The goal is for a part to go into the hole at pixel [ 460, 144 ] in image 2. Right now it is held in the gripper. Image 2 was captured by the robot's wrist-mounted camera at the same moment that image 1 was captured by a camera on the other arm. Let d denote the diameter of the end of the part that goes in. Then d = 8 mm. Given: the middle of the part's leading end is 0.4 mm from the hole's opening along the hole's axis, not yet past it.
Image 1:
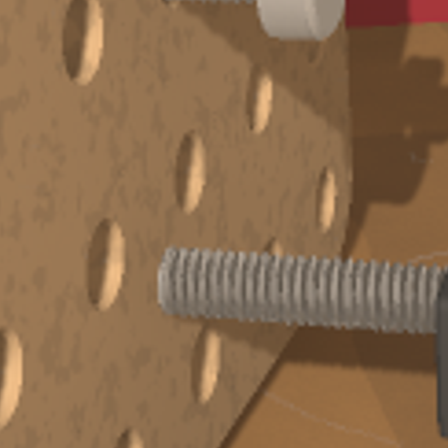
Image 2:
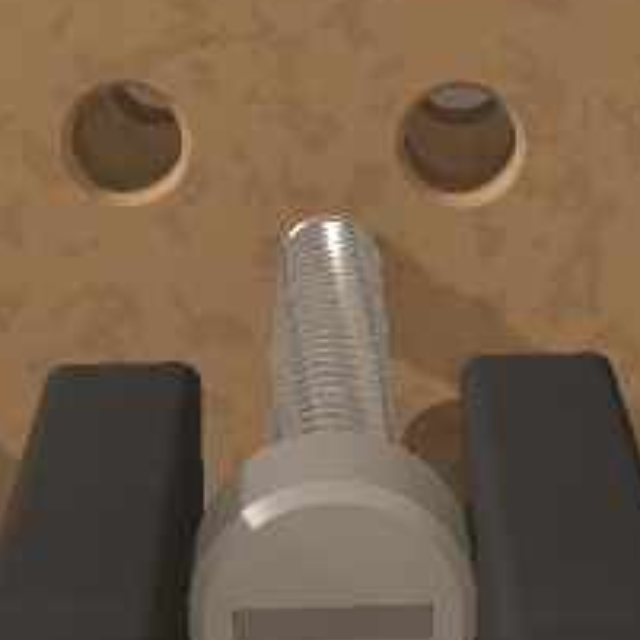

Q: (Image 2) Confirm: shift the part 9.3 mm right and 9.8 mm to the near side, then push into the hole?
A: No. Tilt the part's rear end 4° left, pivoting on its leading end. Then make that move, and slide it straight in.
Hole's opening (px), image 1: (189, 172)
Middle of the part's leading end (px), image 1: (167, 280)
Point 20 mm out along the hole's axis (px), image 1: (353, 185)
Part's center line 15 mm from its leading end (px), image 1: (294, 289)
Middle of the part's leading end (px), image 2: (329, 261)
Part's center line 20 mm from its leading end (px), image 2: (330, 381)
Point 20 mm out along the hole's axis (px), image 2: (463, 247)
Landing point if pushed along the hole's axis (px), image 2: (329, 259)
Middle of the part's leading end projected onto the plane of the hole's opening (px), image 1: (164, 279)
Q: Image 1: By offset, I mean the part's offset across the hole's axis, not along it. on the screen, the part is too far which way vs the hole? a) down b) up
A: a
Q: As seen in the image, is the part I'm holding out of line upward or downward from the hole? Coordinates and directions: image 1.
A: downward
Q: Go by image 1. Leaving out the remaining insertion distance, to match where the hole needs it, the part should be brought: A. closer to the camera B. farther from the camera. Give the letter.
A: B
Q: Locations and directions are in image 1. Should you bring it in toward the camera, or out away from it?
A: Out away from it
